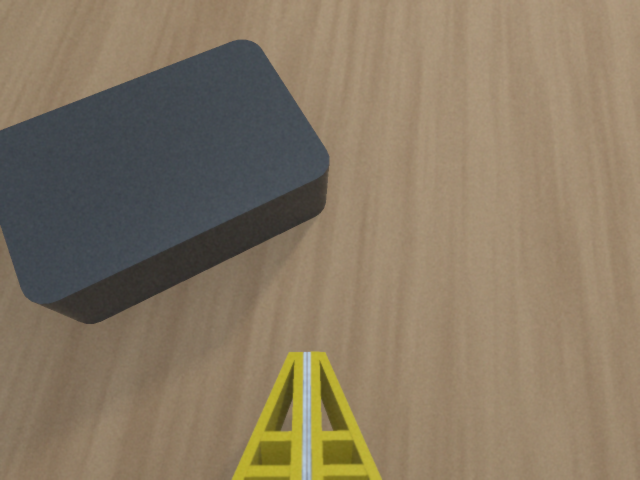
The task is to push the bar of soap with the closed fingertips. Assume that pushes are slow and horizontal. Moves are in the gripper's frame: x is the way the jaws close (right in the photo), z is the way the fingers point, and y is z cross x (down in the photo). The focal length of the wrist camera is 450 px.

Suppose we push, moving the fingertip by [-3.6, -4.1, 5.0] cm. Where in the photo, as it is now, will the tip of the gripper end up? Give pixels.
[194, 160]

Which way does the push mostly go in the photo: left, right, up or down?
up

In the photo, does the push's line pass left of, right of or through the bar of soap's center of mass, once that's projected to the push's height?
Right of it

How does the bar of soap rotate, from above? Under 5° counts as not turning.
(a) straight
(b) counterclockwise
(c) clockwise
b
